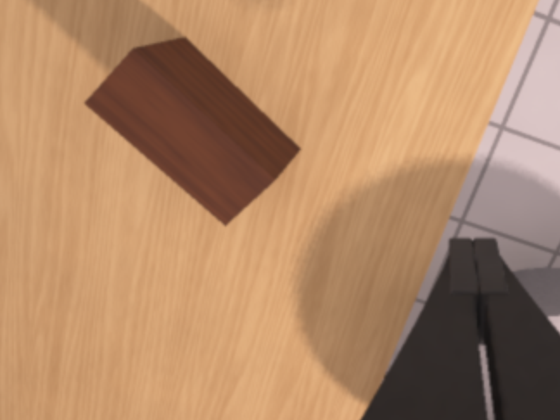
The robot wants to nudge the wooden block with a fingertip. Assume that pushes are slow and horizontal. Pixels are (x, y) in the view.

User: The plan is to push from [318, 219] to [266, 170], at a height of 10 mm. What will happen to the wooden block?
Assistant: It slides along with almost no turn.
